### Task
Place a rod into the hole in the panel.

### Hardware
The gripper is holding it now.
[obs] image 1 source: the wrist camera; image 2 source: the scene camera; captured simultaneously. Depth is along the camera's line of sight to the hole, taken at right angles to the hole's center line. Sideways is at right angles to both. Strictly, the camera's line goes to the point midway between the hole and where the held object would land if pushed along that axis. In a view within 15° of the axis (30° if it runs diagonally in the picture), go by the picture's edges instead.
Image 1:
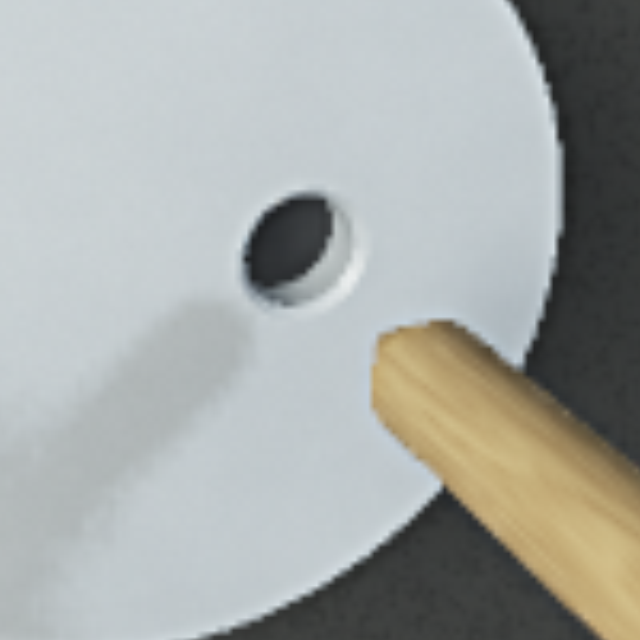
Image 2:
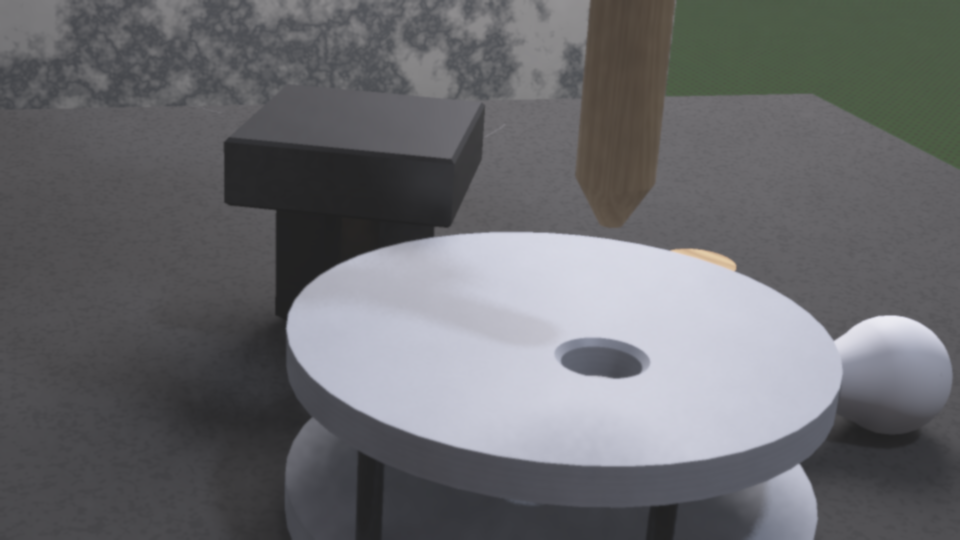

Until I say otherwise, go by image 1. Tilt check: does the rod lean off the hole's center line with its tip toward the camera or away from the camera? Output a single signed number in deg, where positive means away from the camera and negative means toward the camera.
0.0
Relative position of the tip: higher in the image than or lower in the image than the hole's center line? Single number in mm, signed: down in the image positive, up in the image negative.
1.3
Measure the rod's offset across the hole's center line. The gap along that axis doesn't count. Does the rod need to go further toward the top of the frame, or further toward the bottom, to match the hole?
Further toward the top
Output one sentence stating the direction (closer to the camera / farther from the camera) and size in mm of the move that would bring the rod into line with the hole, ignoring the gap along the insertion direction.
Move it 1.0 mm farther from the camera.
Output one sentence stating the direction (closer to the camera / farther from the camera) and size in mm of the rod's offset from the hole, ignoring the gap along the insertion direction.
The rod is 1.0 mm closer to the camera.
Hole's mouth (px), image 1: (305, 255)
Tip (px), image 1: (391, 345)
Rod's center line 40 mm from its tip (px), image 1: (580, 515)
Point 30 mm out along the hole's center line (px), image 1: (417, 354)
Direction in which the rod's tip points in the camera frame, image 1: [-0.56, -0.44, 0.70]
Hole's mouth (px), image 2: (602, 357)
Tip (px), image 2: (610, 224)
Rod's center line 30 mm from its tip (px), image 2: (626, 64)
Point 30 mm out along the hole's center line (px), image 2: (617, 208)
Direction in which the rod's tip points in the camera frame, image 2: [-0.06, 0.93, 0.37]
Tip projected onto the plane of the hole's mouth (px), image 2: (597, 354)
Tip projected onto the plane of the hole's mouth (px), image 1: (293, 259)
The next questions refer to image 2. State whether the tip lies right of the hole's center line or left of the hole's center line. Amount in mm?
Left, 0.9 mm
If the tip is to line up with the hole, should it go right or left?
Right
